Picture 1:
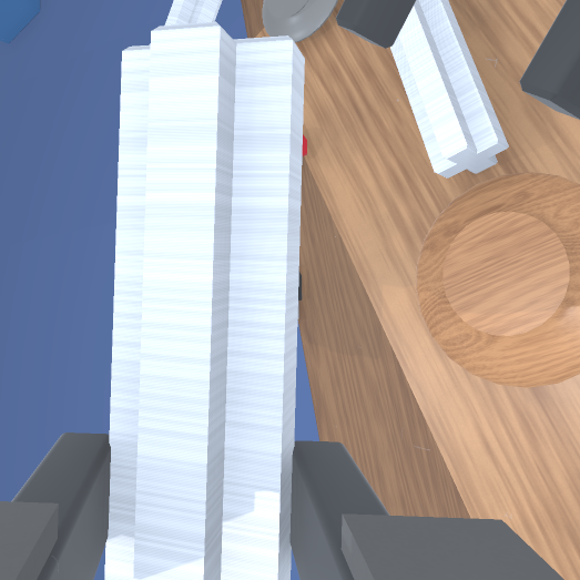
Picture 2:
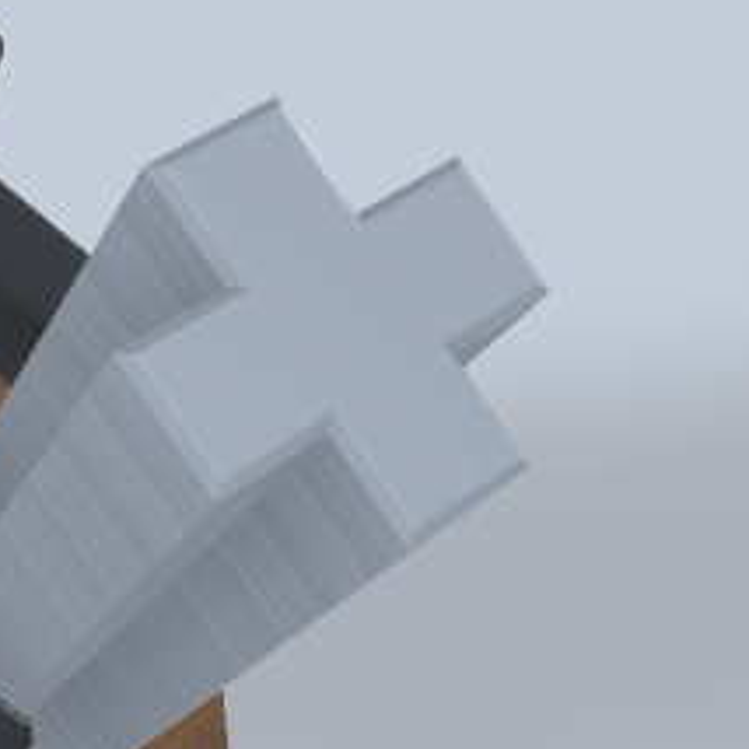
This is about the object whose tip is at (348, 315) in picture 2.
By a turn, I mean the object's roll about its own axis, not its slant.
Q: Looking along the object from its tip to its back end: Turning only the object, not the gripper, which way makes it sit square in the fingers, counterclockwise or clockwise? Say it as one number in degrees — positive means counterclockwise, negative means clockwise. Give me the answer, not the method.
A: 18
